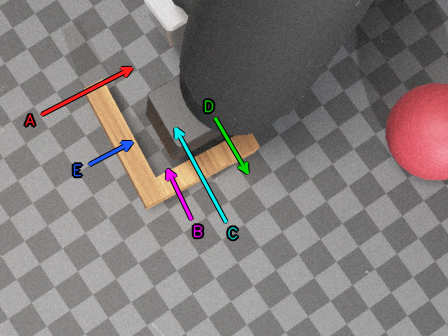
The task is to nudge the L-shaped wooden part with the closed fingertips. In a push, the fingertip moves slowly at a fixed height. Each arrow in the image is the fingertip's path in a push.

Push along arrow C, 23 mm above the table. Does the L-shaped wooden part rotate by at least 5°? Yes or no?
Yes
